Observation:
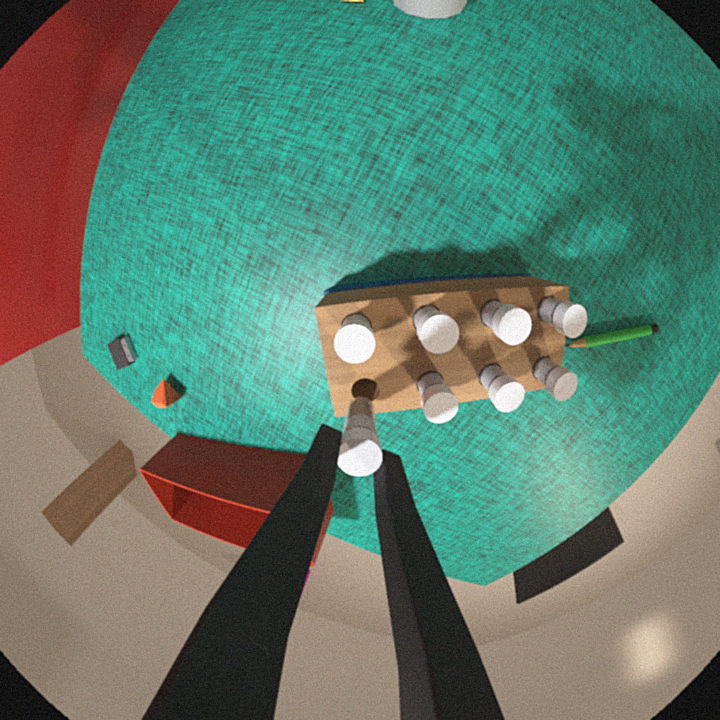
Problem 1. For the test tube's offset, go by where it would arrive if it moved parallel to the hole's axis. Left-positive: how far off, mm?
2.3 mm
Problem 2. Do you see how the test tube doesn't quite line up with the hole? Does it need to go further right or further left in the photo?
It needs to go further right.
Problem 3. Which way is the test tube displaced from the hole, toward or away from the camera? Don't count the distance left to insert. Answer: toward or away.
away
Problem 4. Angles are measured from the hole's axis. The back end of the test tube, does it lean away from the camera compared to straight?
No
